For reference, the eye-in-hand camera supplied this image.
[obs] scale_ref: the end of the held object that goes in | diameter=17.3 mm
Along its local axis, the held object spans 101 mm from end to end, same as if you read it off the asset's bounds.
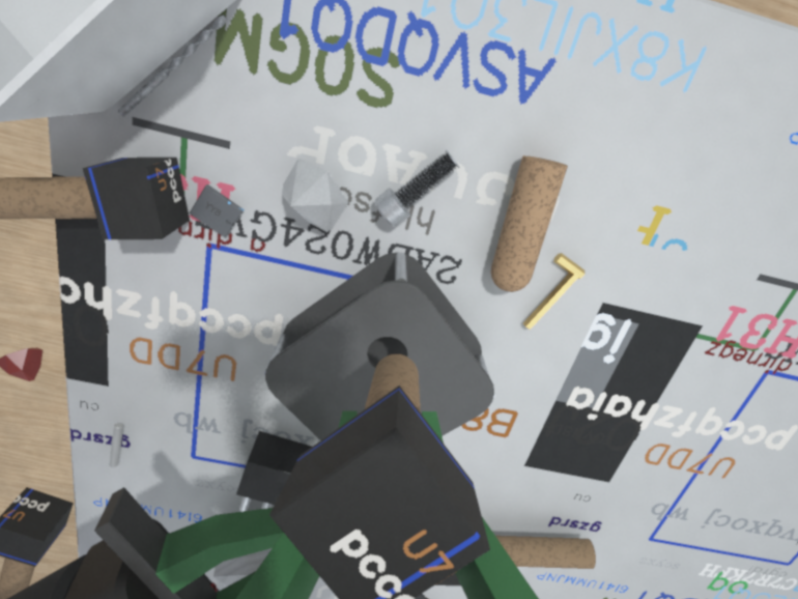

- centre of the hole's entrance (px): [387, 354]
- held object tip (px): [396, 375]
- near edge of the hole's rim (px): [387, 336]
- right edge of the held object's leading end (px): [418, 376]
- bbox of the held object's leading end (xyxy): [374, 354, 418, 396]
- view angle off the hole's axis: 31°
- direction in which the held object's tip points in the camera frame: [0.03, -0.14, 0.99]
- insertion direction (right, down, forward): [0.00, -0.43, 0.90]
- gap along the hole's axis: 22.9 mm
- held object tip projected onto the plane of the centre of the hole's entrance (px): [396, 346]
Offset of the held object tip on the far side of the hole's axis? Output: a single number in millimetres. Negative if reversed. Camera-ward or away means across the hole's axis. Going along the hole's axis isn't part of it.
-4.3
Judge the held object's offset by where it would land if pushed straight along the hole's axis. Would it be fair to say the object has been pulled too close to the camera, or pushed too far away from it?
pulled
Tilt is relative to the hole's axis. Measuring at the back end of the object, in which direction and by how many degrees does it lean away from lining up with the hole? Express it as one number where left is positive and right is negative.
+2°
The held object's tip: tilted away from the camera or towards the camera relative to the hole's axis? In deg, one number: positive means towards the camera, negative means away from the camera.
-17
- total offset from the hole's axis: 5.8 mm
